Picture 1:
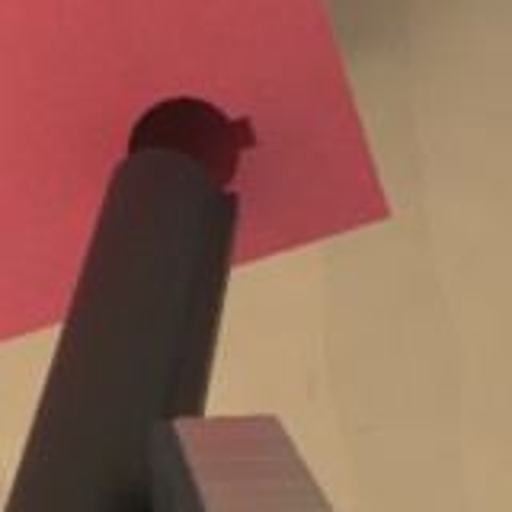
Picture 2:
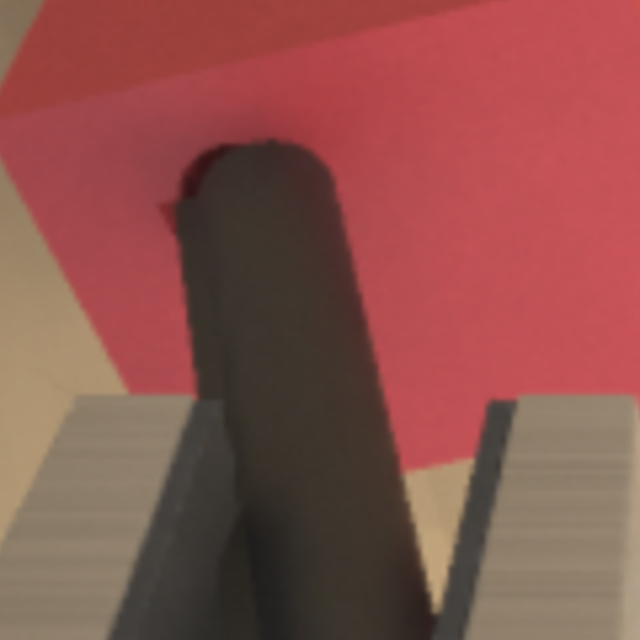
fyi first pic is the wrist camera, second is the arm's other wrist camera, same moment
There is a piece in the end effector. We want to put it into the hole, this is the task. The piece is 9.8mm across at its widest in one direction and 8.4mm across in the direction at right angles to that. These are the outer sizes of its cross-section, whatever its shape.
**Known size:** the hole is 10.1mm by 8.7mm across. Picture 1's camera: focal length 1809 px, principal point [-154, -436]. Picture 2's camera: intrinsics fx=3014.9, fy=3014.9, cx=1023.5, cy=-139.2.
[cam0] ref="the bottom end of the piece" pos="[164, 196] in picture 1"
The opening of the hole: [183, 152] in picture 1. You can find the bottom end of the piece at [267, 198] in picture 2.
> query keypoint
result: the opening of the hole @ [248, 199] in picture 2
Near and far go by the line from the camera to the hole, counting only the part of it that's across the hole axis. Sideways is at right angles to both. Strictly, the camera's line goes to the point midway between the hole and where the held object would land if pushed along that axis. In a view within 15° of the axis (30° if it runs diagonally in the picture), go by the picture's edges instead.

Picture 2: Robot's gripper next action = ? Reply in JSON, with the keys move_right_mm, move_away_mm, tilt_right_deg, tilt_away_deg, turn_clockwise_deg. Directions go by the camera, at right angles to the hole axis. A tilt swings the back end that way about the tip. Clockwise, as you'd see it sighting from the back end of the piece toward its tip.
{"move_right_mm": -1.0, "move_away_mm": 2.8, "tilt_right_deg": -13, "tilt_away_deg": 15, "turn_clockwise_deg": -16}
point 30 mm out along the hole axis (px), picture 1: [276, 332]
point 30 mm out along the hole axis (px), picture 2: [125, 531]
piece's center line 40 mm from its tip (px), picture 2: [334, 560]
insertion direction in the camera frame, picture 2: [0.00, -0.50, 0.86]
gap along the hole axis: 2.9 mm
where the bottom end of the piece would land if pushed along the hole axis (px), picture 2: [277, 171]
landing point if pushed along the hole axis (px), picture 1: [157, 181]
